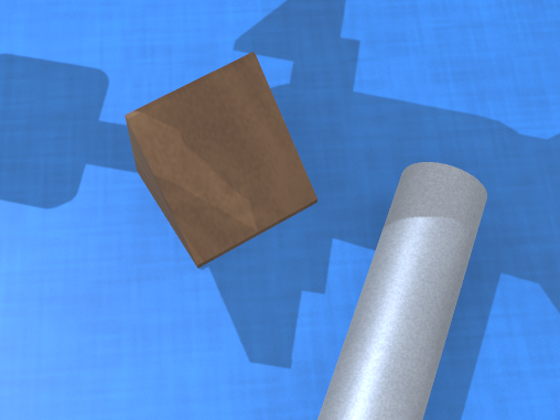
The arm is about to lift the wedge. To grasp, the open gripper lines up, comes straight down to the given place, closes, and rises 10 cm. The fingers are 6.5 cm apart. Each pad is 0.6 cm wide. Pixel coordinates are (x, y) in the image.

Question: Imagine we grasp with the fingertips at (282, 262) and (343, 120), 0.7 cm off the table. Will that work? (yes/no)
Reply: no
